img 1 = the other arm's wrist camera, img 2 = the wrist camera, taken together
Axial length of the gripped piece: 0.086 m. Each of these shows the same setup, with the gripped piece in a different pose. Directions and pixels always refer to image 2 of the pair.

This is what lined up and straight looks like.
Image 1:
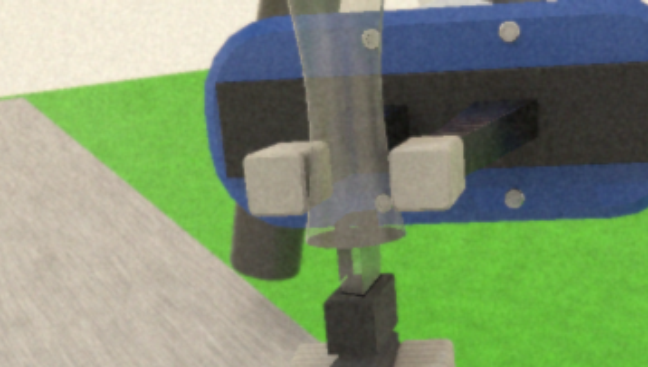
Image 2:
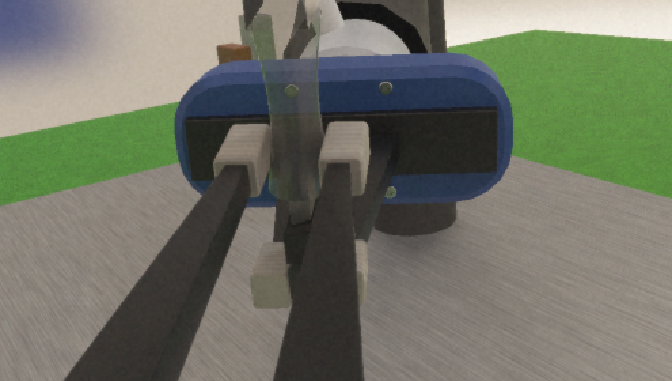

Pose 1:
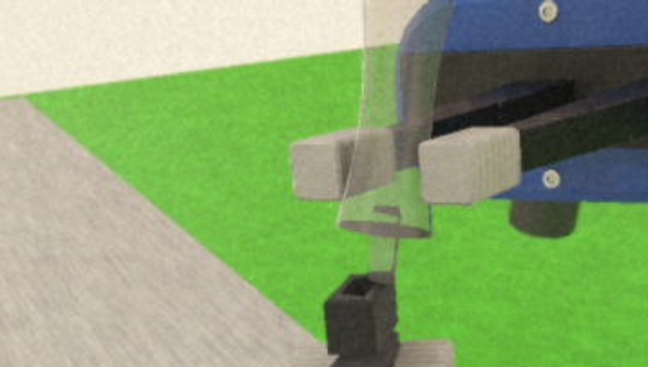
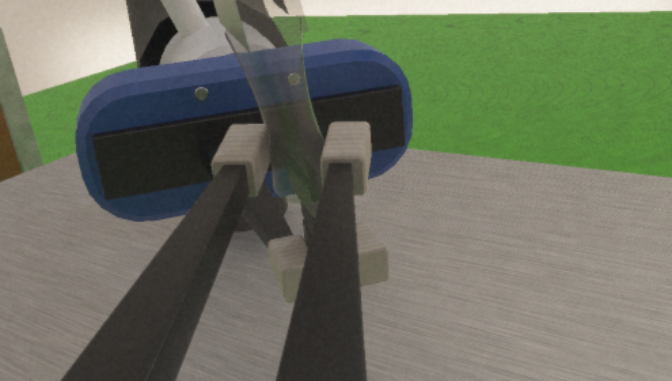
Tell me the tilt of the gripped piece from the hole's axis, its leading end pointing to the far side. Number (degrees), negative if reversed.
5.5
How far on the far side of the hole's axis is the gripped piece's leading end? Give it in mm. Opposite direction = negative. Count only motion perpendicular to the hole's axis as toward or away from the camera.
-3
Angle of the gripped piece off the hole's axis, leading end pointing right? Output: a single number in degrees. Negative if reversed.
8.5
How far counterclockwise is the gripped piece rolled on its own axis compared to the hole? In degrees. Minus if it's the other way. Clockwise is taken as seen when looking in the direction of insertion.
10.4

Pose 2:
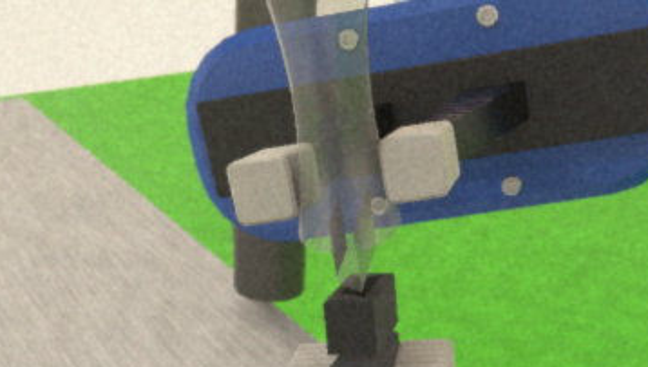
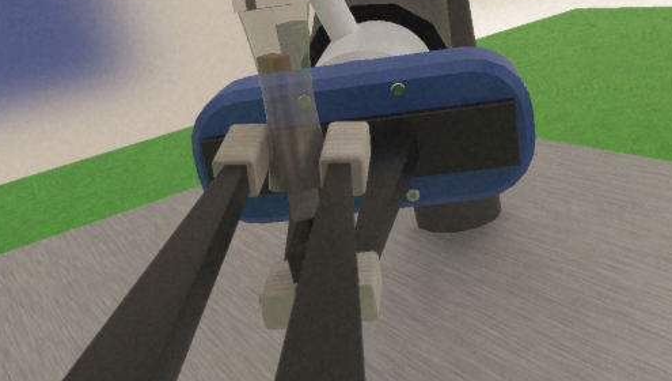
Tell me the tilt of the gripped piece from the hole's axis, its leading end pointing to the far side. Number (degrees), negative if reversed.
-13.8
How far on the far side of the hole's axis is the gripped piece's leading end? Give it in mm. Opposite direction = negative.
2
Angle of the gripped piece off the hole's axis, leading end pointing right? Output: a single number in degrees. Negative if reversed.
-3.5
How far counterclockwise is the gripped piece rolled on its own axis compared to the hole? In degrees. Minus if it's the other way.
1.0

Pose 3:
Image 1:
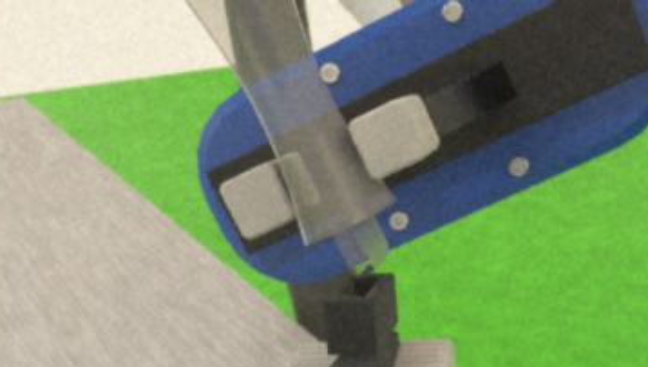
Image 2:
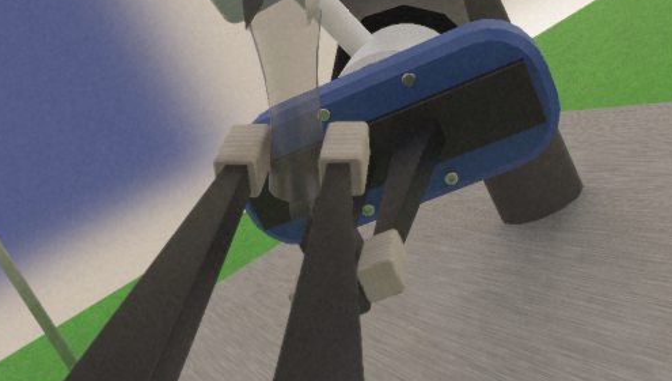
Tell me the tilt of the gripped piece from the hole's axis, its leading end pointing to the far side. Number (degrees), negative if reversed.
8.8
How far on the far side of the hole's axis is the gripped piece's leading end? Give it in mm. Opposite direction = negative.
1
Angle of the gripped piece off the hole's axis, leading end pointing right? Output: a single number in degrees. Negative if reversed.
-20.2
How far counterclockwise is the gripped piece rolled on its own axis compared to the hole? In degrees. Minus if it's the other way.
0.7

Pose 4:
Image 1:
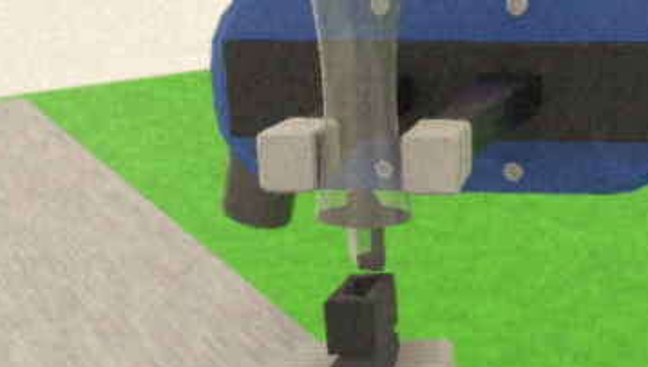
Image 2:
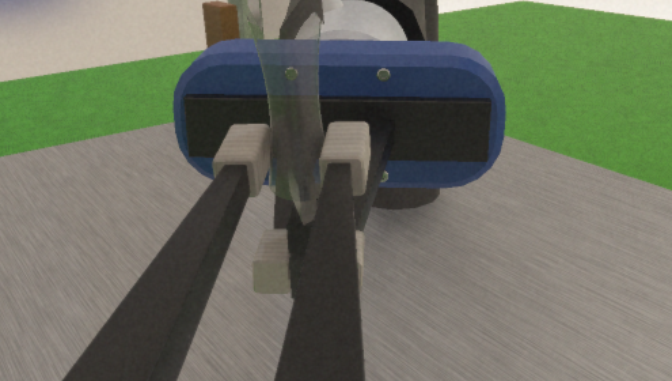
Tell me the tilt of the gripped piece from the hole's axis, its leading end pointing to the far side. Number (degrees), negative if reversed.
-2.9
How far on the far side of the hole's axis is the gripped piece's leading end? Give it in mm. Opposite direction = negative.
-7
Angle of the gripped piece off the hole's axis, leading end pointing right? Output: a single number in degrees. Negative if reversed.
2.6
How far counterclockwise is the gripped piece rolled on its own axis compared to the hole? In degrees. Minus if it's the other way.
19.1

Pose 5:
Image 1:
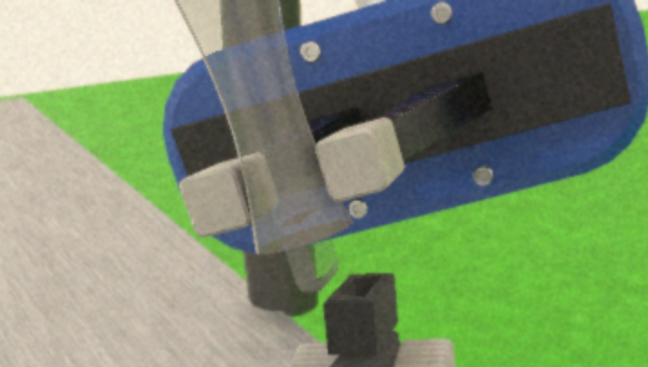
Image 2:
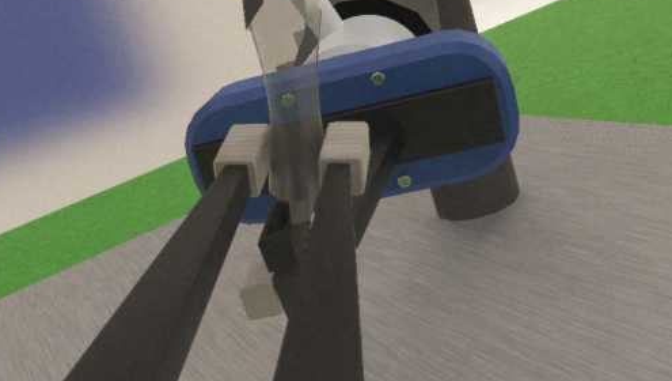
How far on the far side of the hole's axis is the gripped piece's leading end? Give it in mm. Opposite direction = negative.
-2
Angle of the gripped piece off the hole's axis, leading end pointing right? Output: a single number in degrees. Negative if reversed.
-11.9
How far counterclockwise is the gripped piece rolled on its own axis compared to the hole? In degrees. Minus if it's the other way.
0.7
